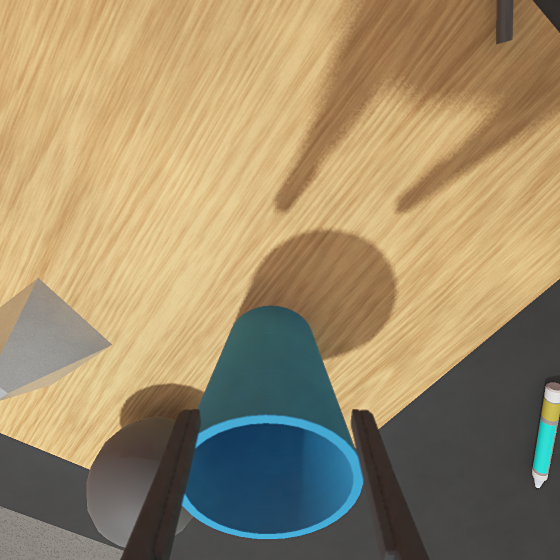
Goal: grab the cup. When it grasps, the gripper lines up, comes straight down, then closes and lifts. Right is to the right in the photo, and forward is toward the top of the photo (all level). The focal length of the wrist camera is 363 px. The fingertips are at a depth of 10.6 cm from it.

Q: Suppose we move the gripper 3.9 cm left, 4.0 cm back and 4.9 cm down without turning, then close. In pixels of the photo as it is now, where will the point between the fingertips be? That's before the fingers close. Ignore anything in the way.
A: [193, 396]

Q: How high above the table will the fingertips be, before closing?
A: 4.4 cm

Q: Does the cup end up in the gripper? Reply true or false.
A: true

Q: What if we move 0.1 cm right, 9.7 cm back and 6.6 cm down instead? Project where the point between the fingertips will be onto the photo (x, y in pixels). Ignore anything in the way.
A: [278, 448]

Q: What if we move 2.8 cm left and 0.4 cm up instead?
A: [178, 426]
